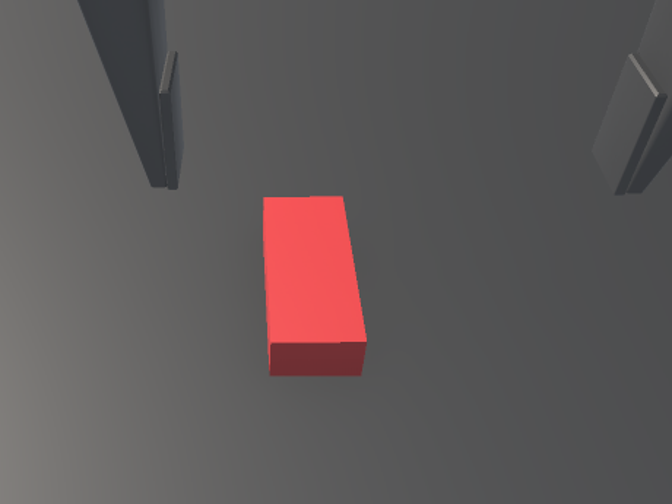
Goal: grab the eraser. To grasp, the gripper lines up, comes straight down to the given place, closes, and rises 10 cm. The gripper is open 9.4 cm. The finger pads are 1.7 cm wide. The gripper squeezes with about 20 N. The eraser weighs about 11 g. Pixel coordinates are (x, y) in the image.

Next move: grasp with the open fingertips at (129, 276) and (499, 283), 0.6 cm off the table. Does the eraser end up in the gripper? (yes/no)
yes
